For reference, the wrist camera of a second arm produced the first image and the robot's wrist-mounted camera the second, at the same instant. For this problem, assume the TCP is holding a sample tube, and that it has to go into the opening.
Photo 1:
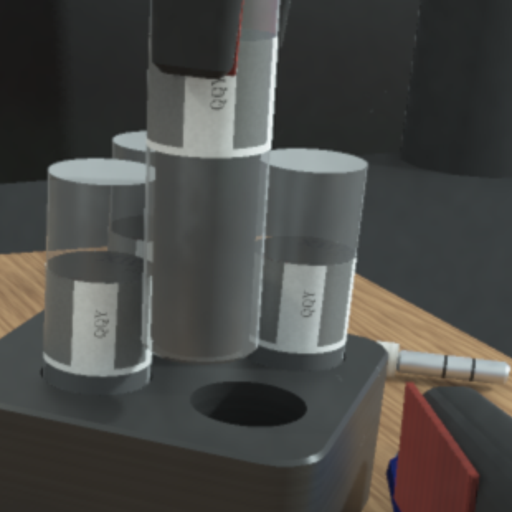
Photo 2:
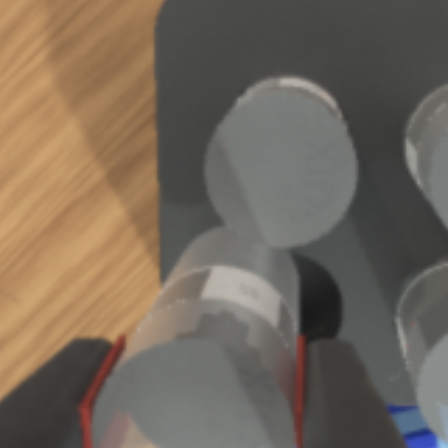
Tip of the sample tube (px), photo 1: (199, 346)
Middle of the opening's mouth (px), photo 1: (248, 403)
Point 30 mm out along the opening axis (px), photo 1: (262, 254)
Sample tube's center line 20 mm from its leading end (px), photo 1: (204, 242)
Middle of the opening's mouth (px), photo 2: (284, 310)
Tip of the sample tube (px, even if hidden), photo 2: (237, 284)
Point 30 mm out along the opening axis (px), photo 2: (280, 360)
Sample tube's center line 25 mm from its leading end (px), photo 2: (227, 320)
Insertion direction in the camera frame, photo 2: [0.01, -0.33, 0.94]
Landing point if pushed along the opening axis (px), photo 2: (241, 267)
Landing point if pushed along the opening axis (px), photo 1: (194, 409)
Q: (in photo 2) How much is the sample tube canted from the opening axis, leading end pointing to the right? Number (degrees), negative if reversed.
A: 0
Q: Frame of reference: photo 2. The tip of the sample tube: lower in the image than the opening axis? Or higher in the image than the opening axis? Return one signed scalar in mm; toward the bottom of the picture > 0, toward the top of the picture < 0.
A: -8.4
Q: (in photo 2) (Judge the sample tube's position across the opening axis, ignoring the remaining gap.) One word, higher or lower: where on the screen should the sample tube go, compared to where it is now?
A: lower
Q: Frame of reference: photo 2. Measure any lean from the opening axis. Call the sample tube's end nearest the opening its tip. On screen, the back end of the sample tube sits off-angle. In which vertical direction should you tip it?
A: Down
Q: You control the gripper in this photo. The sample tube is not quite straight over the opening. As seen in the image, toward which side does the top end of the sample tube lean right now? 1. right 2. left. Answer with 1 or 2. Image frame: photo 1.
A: 2
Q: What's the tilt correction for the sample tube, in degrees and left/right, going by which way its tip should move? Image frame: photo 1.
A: 2° left
